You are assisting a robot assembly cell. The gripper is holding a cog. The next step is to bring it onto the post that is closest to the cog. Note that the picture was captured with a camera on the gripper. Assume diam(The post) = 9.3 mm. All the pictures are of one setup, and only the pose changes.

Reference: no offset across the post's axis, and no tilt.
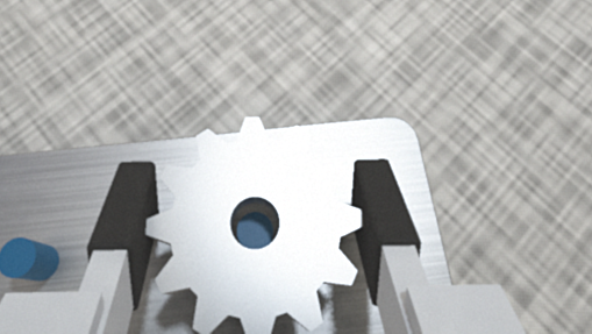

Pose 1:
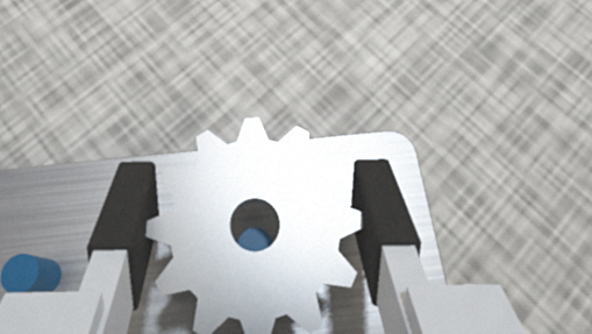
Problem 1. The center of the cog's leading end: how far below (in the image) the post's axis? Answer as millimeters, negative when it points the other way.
-3.4

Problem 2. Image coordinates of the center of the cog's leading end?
(255, 228)

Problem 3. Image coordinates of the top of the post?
(255, 246)

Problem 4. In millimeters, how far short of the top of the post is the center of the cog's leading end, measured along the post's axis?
Unclear from nearly end-on: about 1 to 18 mm. A side view would settle it.

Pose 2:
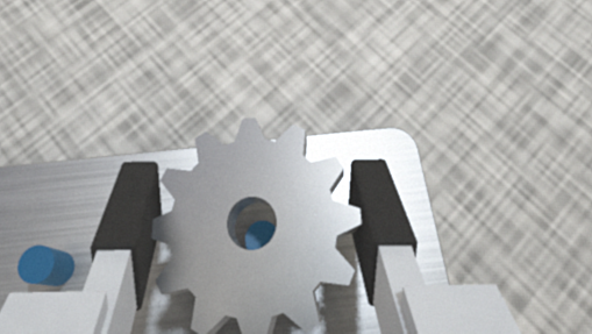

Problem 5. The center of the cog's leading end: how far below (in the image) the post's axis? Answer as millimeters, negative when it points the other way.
-1.0

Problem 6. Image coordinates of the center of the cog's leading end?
(258, 227)

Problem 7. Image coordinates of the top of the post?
(262, 238)

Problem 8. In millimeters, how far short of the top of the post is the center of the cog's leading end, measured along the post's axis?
Unclear from nearly end-on: about 6 to 23 mm. A side view would settle it.

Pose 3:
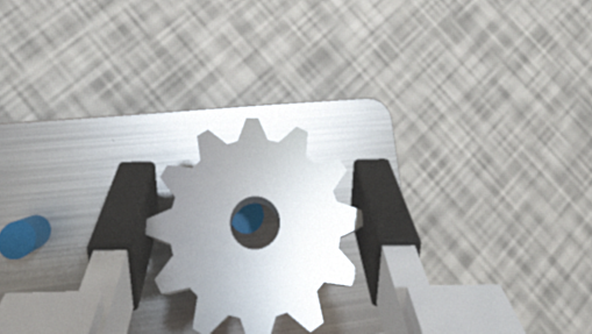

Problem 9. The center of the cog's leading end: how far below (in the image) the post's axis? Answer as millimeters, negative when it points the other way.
1.6

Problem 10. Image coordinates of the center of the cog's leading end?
(255, 227)

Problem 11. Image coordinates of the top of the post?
(247, 215)

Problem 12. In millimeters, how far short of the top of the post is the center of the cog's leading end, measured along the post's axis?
Unclear from nearly end-on: about 8 to 25 mm. A side view would settle it.

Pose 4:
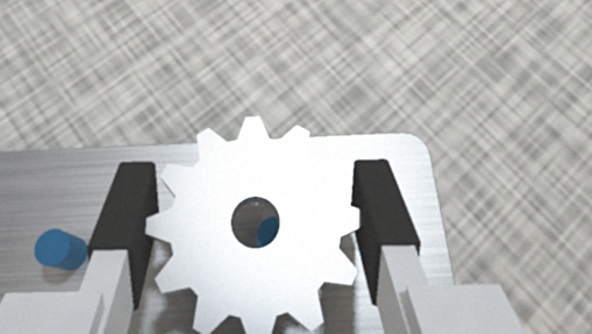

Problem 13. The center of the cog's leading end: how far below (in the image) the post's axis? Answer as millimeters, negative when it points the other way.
0.3

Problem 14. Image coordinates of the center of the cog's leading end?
(254, 227)

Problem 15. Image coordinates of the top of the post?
(274, 234)

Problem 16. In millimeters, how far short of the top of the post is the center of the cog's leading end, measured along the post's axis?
Unclear from nearly end-on: about 8 to 25 mm. A side view would settle it.

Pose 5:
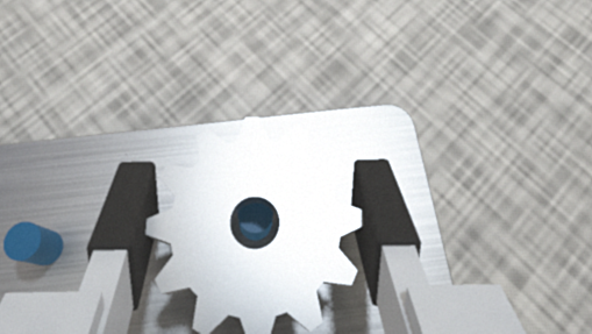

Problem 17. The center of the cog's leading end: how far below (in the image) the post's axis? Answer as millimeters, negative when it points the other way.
4.3

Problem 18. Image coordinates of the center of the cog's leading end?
(255, 227)

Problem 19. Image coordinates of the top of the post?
(255, 213)

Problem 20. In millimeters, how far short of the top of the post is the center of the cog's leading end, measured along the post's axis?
Unclear from nearly end-on: about 0 to 16 mm. A side view would settle it.

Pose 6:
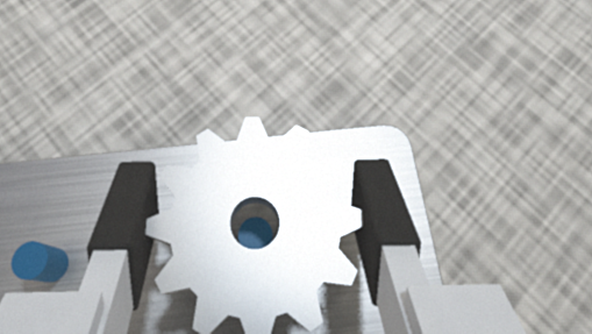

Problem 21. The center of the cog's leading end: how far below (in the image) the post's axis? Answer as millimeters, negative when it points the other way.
0.0

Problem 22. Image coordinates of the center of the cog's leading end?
(255, 227)

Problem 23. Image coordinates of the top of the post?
(255, 234)

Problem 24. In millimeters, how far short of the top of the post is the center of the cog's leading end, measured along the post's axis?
Unclear from nearly end-on: about 6 to 23 mm. A side view would settle it.

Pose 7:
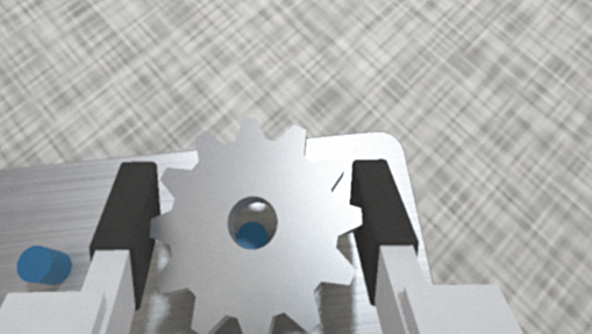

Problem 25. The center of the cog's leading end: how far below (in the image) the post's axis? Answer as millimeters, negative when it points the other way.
-0.5

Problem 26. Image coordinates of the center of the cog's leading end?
(257, 227)

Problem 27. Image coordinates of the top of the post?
(252, 239)

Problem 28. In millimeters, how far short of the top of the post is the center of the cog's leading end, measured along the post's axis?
Unclear from nearly end-on: about 12 to 30 mm. A side view would settle it.
